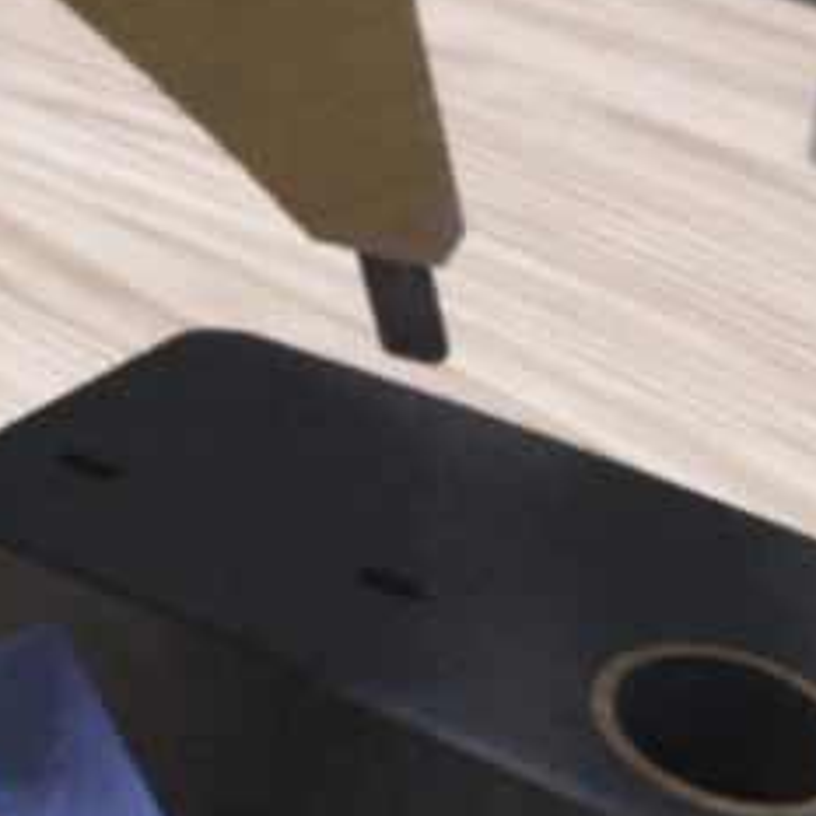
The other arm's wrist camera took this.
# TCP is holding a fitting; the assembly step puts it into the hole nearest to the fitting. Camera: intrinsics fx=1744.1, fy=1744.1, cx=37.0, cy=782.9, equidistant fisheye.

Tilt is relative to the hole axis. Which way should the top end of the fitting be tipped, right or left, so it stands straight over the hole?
It should be tipped right.
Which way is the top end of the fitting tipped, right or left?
It's tipped left.
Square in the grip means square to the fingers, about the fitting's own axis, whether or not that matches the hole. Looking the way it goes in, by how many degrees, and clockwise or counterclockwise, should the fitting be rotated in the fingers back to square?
It should be rotated 30° counterclockwise back to square.
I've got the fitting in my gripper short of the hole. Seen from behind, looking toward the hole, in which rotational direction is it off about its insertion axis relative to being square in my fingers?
Clockwise
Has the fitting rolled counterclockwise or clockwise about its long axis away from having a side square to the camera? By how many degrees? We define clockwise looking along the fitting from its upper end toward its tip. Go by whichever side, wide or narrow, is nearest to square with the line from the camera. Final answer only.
Clockwise, 36 degrees
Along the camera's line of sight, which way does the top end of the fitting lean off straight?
Toward the camera
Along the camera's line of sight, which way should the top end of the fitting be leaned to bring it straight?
Away from the camera
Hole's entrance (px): [390, 582]
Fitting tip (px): [415, 350]
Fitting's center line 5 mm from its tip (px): [402, 295]
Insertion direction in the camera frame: [-0.03, 0.78, 0.62]
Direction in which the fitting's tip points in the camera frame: [0.33, 0.52, 0.79]
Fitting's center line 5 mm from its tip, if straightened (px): [425, 281]
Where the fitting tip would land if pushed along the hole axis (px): [380, 588]
